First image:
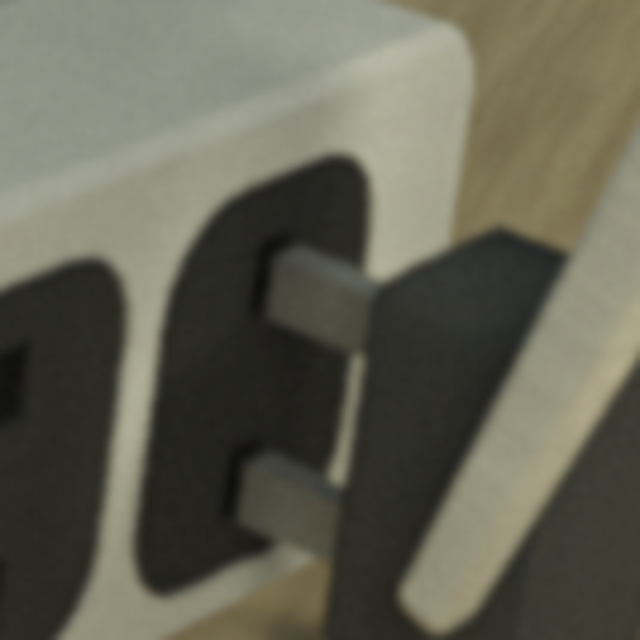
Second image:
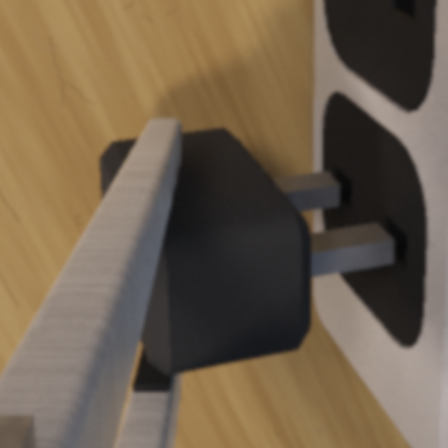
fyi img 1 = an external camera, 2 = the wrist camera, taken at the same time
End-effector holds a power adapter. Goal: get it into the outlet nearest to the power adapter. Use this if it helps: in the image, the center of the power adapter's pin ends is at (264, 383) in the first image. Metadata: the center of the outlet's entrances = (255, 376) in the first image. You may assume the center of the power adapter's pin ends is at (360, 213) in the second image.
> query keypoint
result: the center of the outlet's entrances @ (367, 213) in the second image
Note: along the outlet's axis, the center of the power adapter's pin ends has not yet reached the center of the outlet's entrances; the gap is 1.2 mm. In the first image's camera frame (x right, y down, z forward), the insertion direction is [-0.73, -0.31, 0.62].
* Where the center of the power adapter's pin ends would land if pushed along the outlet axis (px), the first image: (254, 379)
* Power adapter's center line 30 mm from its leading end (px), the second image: (181, 241)
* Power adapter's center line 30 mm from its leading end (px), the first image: (530, 499)
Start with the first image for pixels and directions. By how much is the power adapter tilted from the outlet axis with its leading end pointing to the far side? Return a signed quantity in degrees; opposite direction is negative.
0.0
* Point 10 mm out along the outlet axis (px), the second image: (310, 222)
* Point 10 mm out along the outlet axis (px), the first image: (341, 414)
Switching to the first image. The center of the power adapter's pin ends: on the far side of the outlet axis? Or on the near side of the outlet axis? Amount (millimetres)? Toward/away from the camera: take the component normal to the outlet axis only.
0.0 mm
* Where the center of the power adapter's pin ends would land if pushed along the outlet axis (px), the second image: (367, 212)
